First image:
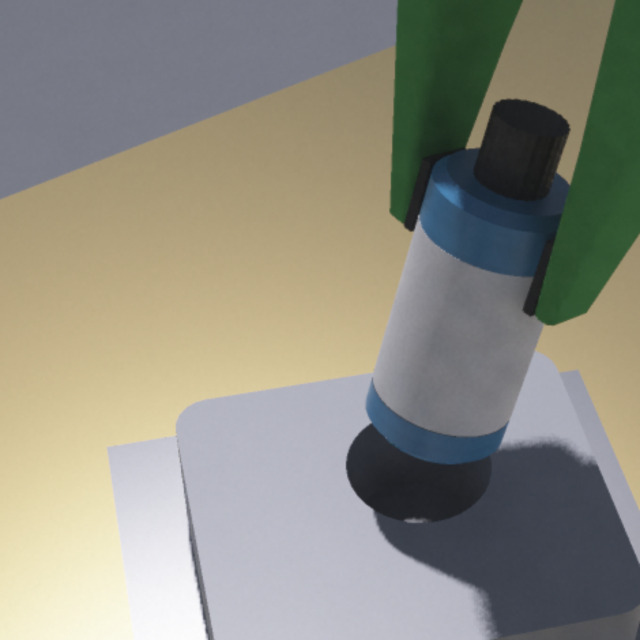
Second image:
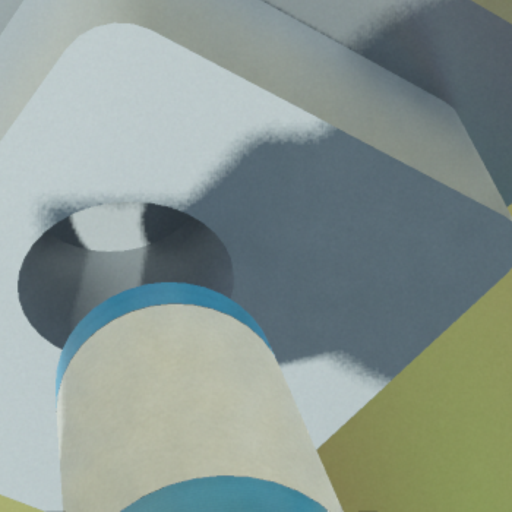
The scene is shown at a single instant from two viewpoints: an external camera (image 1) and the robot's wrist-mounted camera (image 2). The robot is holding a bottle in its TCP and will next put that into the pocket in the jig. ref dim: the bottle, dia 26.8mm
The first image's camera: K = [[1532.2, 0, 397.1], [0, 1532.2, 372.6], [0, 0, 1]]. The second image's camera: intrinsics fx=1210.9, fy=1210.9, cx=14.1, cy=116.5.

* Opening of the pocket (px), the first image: (418, 464)
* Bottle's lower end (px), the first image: (431, 425)
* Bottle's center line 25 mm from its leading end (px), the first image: (467, 316)
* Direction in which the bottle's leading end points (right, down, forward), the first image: [-0.24, 0.80, 0.55]
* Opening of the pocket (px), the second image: (125, 286)
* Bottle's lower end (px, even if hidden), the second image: (163, 375)
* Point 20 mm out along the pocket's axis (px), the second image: (137, 400)
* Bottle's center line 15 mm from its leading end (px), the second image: (179, 441)
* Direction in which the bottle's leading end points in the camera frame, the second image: [0.00, -0.28, 0.96]
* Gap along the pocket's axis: 15.3 mm
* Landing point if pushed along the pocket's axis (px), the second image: (152, 290)
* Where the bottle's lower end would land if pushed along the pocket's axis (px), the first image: (429, 477)

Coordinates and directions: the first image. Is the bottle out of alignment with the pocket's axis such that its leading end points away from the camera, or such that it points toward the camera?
Toward

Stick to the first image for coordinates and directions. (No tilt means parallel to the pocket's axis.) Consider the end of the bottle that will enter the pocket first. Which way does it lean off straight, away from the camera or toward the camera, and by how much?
Toward the camera, 13.2°

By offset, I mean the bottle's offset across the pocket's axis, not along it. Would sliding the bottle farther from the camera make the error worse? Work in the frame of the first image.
No

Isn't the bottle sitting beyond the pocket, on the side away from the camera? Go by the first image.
No

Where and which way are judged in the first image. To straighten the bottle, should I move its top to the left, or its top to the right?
Top to the left

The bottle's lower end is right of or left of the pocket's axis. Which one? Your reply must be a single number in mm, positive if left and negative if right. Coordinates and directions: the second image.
-3.5

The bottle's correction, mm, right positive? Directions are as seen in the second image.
-3.5 mm

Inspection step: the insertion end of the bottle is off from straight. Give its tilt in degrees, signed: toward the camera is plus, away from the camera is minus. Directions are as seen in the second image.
-17.8°

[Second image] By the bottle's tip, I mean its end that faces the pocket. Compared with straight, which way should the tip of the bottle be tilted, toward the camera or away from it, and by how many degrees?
Toward the camera, 17.8°
